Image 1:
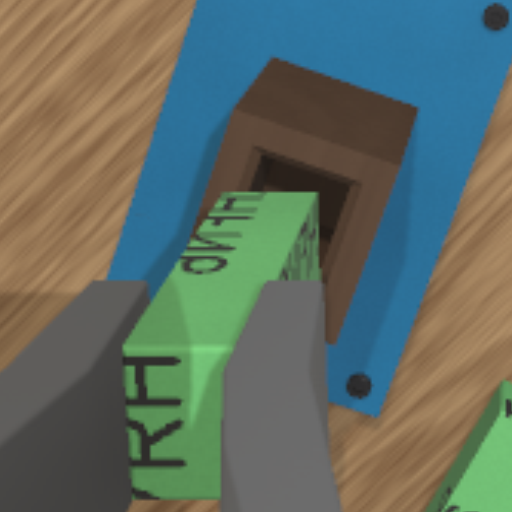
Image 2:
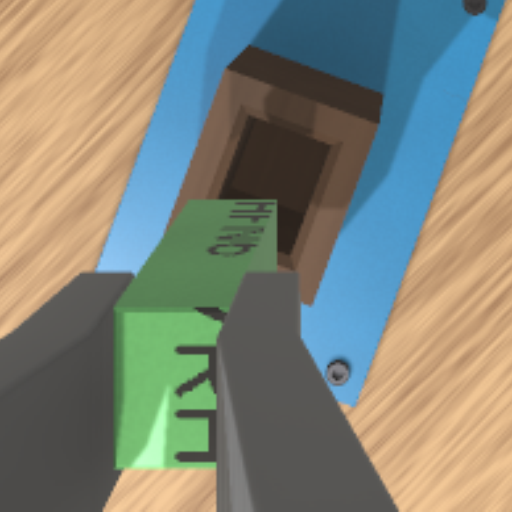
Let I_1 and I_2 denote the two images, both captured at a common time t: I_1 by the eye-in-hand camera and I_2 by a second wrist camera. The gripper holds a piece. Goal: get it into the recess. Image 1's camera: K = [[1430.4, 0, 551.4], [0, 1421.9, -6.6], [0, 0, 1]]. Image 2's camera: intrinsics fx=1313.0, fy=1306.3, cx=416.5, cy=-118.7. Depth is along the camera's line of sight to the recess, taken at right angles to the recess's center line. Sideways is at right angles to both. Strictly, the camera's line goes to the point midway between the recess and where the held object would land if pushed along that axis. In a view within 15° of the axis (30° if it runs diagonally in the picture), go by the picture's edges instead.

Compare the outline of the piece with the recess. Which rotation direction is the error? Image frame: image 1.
Counterclockwise
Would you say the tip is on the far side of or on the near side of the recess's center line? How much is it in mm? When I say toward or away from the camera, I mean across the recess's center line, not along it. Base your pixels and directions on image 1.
6.2 mm to the near side
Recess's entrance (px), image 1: (285, 229)
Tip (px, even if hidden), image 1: (273, 251)
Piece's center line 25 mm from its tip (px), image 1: (236, 326)
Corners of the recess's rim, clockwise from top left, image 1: (259, 157), (349, 188), (310, 299), (221, 269)
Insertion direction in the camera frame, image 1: [0.00, -0.21, 0.98]
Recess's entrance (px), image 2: (268, 187)
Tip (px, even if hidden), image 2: (234, 258)
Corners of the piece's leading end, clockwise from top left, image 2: (192, 201), (275, 201), (275, 316), (193, 316)
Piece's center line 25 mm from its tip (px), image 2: (207, 314)
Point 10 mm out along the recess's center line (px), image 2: (261, 202)
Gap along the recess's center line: 22.7 mm
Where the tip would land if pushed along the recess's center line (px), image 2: (252, 220)
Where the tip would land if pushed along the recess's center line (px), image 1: (300, 196)
